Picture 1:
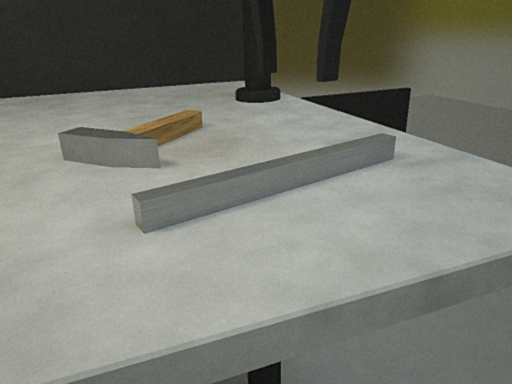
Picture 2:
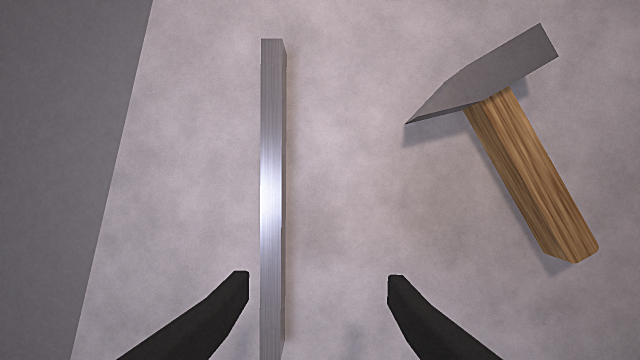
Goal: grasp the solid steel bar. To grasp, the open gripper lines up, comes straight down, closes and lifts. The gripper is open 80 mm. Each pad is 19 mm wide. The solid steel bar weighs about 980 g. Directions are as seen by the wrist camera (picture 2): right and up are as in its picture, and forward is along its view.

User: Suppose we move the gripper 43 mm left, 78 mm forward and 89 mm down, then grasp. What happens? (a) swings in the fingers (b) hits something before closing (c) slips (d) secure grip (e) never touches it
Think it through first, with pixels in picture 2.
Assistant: Open fingertips: (228, 344) and (315, 346)
Their height above the table: 14 mm
Way in: clear.
The fingers overlap it by 11 mm from their tips.
Width at the pads: 17 mm
Once gripped, the pads press on it head-on.
Weight: about 980 g
Center of mass: (273, 200), 133 mm horizontally from the middle of where it's gripped
That's more twist than the pads can resist.
Answer: a
